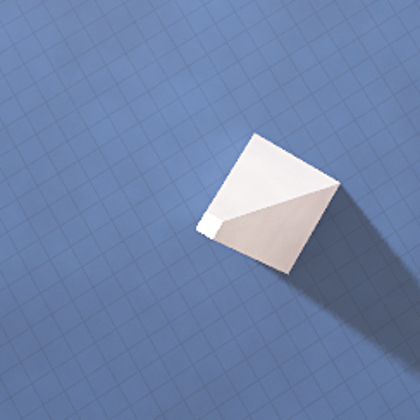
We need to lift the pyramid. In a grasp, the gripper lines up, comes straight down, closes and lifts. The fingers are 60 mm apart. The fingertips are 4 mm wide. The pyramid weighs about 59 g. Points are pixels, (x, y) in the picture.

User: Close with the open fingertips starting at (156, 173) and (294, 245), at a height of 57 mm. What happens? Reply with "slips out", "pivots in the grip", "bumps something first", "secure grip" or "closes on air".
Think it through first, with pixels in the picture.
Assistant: Way in: clear.
The fingers overlap it by 23 mm from their tips.
Width at the pads: 18 mm
Once gripped, the pads press on it about 15° from head-on.
Weight: about 59 g
Center of mass: (256, 208), 2 mm horizontally from the middle of where it's gripped
The pads can hold that.
Answer: secure grip
